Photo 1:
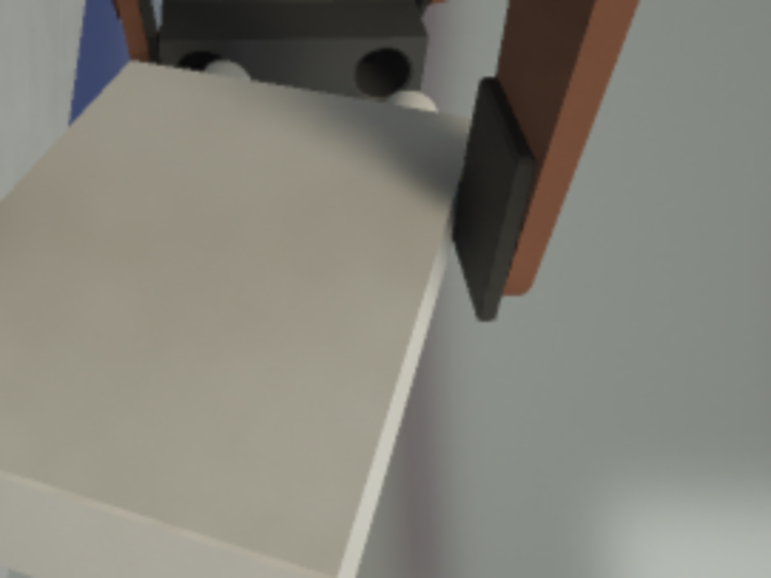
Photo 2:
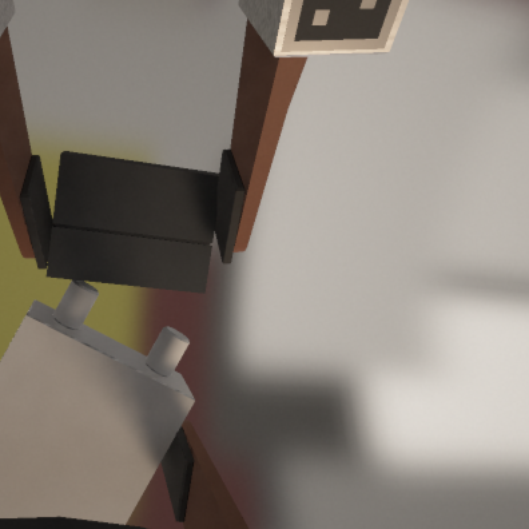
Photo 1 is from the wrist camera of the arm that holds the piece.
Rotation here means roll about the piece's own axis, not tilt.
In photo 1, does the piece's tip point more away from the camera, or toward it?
away
